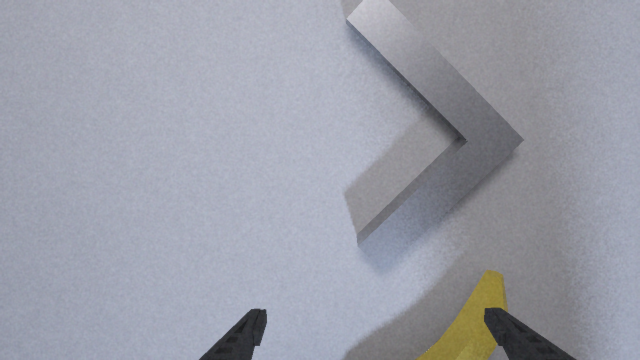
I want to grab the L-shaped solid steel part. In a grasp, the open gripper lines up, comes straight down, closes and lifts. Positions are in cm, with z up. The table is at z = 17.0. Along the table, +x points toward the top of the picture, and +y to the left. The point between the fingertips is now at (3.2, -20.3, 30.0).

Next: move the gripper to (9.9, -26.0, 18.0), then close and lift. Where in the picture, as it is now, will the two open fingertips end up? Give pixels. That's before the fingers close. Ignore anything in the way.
(394, 108) and (528, 104)

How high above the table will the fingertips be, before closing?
1.0 cm

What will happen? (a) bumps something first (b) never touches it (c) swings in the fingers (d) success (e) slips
c

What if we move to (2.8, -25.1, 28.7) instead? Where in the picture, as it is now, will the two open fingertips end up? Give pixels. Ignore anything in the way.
(395, 309) and (600, 308)

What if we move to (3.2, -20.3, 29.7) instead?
(268, 310) and (480, 309)
